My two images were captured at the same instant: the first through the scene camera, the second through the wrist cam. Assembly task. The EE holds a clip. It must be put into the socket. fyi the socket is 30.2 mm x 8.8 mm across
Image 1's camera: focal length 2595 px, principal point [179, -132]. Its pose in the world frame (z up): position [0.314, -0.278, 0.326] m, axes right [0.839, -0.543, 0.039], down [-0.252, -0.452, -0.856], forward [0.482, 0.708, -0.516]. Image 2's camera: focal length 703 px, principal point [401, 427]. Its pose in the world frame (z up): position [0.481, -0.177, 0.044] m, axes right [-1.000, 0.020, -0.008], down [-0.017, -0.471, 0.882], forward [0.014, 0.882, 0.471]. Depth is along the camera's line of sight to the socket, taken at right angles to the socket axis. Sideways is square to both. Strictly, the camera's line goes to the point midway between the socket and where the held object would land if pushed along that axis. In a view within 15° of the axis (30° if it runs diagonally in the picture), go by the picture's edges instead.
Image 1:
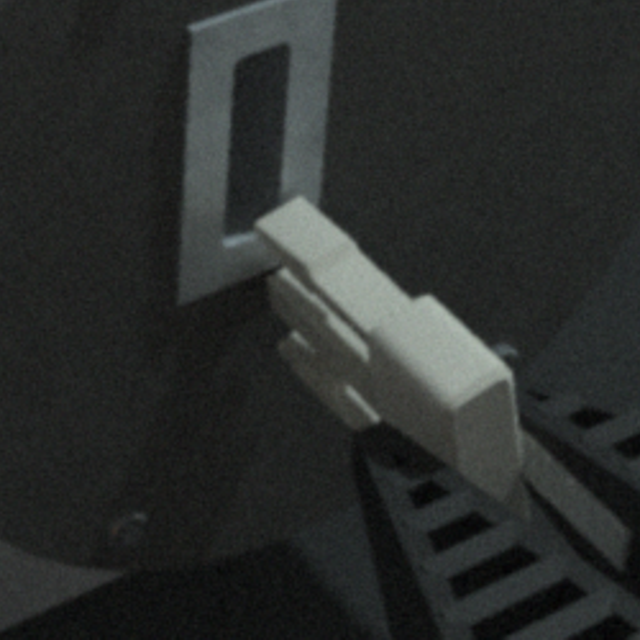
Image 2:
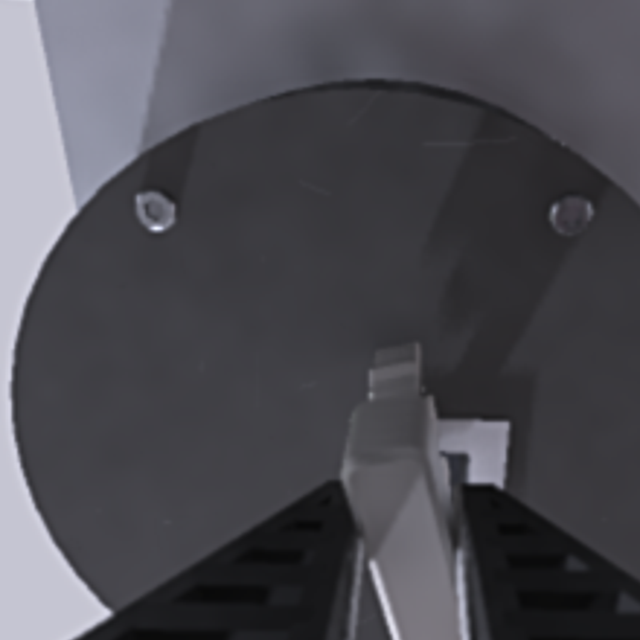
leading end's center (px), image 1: [290, 277]
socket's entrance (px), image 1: [256, 146]
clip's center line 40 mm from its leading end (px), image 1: [477, 461]
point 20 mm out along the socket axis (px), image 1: [348, 232]
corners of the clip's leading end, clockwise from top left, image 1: [253, 224], [301, 194], [325, 328], [280, 356]
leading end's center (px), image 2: [413, 412]
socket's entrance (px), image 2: [444, 518]
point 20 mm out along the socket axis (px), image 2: [448, 586]
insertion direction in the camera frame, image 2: [0.02, -0.47, 0.88]
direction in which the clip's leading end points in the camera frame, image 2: [0.02, -0.47, 0.88]
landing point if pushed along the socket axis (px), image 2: [413, 410]
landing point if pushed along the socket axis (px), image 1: [286, 273]
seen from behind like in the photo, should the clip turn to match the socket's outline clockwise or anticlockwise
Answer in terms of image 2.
clockwise
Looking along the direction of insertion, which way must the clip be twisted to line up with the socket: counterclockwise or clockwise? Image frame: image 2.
clockwise
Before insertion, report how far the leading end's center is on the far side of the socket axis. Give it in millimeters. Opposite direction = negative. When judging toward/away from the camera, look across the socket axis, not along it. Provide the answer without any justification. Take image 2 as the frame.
-24
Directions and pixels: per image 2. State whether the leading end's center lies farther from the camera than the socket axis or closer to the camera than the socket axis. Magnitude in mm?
closer, 24 mm
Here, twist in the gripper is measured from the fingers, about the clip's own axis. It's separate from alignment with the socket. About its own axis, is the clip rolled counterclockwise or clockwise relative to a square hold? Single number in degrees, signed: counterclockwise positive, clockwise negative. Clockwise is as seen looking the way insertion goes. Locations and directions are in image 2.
14
